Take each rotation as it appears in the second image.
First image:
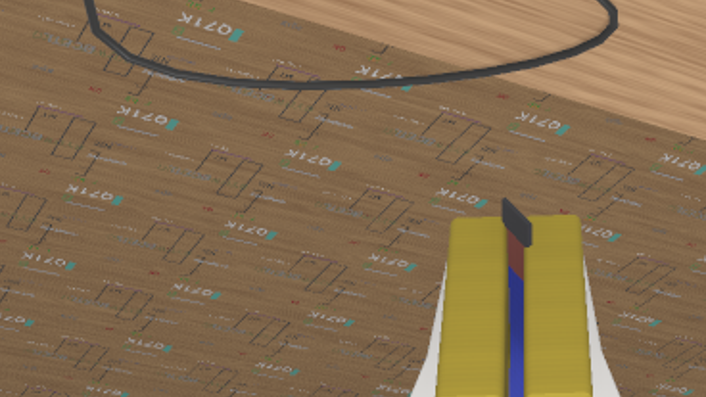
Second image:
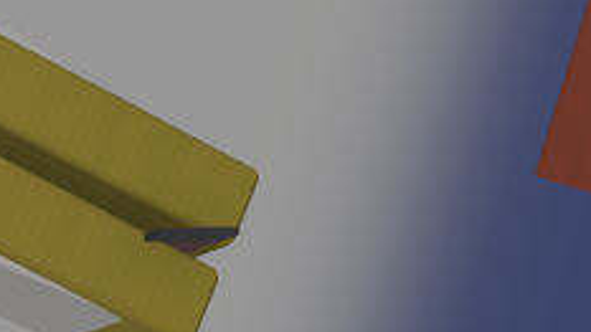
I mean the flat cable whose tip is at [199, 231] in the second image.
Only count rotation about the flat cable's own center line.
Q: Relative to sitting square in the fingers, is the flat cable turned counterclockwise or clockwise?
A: counterclockwise
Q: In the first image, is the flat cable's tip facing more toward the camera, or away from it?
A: toward
